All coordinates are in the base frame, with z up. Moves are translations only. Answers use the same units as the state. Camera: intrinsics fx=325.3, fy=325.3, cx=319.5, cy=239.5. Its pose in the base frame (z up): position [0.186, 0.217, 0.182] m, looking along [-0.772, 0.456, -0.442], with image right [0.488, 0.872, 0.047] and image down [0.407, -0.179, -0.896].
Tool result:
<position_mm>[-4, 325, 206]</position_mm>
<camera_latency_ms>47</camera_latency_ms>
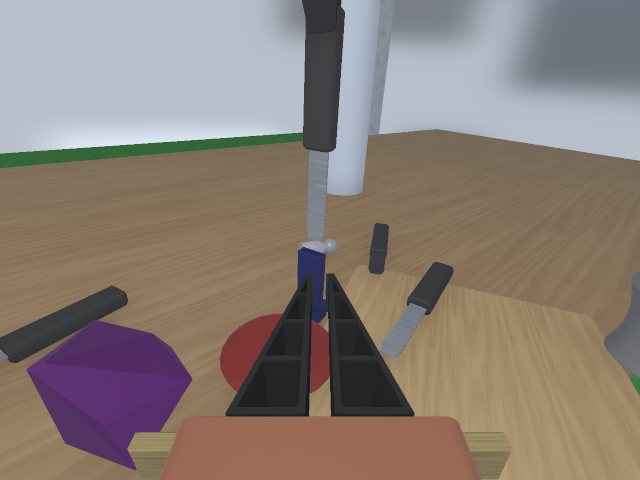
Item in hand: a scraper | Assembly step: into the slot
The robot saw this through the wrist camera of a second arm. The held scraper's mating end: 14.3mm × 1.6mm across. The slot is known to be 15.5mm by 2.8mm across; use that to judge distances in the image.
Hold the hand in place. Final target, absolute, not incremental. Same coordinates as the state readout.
[-4, 325, 206]
